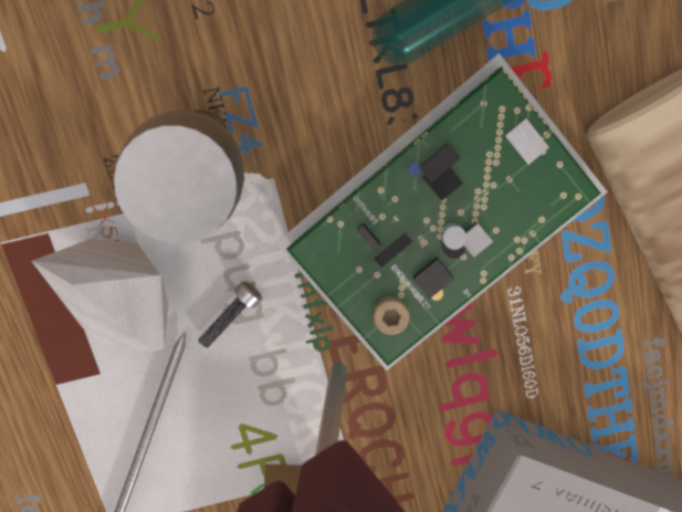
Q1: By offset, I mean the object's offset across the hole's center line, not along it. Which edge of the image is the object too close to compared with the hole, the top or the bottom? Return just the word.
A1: bottom
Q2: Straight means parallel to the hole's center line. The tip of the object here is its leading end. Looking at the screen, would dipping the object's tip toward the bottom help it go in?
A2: Yes
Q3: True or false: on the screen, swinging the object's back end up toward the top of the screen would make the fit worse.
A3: False
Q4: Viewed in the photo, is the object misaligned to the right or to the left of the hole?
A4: Left
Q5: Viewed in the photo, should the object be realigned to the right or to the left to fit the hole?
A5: Right
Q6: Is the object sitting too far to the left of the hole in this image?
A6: Yes
